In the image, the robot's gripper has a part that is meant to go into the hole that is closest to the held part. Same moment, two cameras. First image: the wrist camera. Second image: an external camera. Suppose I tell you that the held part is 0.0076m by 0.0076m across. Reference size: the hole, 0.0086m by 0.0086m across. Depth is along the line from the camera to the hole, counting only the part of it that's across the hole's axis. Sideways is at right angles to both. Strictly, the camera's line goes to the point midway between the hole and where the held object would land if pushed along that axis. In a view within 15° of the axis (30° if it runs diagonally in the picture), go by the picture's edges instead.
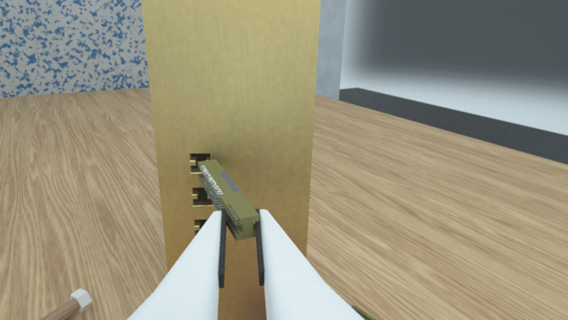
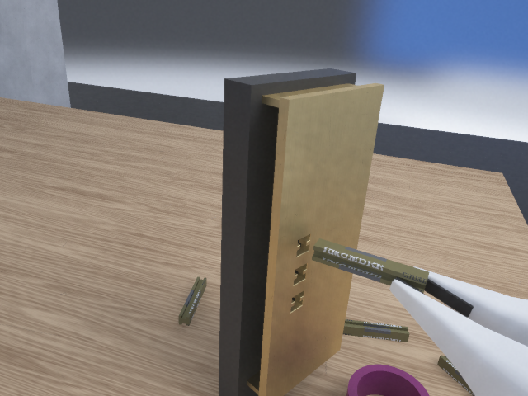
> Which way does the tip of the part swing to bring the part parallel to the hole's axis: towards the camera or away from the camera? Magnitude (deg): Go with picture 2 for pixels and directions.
16.2° away
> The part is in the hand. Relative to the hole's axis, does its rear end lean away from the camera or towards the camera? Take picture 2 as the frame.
Away
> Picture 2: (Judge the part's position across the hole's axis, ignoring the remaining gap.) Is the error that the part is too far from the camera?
Yes
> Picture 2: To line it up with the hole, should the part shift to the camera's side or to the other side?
the camera's side
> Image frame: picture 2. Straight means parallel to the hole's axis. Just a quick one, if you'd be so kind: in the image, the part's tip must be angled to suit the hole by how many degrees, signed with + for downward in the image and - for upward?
-9.6°
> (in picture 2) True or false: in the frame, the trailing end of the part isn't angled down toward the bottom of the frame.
True
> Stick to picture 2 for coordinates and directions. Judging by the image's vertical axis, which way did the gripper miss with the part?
Up
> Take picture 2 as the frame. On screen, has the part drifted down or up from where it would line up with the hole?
Up
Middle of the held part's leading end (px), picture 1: (207, 169)
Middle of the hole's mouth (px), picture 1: (200, 163)
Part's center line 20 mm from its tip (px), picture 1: (220, 189)
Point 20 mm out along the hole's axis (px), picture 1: (195, 182)
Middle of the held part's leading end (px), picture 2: (315, 249)
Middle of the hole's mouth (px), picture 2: (303, 245)
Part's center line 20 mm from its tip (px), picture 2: (358, 262)
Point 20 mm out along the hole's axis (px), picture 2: (339, 264)
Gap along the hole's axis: 4.7 mm
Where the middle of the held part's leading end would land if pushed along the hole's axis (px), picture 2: (307, 244)
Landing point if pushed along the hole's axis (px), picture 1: (207, 164)
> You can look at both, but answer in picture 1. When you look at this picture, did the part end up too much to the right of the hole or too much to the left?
right
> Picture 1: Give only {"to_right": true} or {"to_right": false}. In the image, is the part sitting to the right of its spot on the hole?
{"to_right": true}
